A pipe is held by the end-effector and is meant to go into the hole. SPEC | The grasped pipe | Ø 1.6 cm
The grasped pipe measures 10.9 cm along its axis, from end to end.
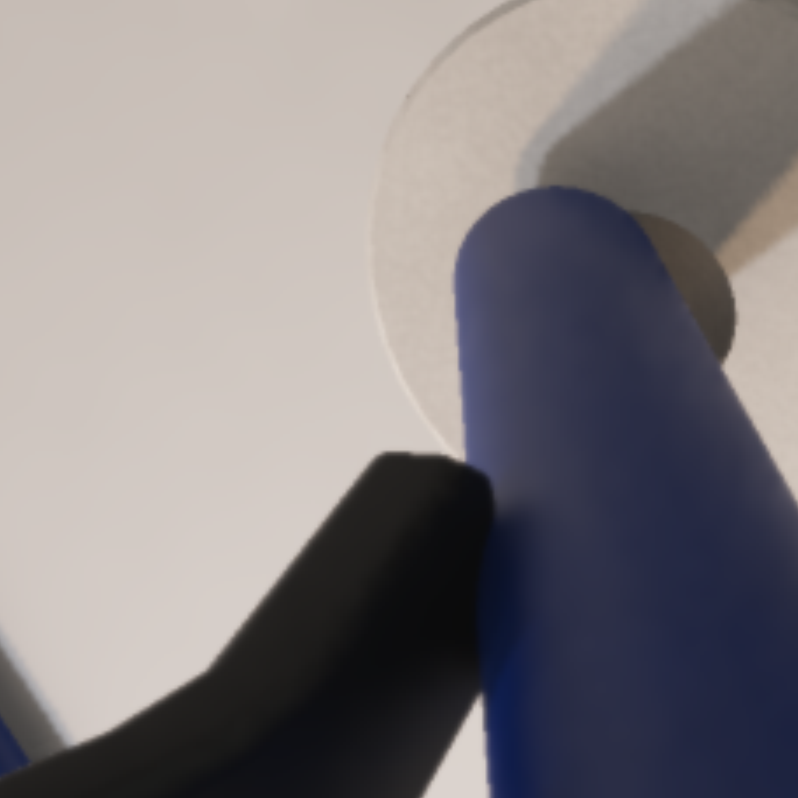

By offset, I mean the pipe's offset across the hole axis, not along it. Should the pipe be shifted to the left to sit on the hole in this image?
No
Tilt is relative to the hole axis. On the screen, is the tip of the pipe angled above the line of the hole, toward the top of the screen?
Yes
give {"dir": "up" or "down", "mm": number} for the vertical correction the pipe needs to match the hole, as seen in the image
{"dir": "down", "mm": 2.8}
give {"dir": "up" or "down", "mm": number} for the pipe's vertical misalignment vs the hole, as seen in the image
{"dir": "up", "mm": 2.8}
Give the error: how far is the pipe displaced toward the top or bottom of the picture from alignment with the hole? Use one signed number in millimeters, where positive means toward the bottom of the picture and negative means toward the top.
-2.8 mm
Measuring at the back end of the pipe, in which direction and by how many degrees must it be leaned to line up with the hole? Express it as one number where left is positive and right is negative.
+21°
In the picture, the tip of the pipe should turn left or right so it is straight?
right
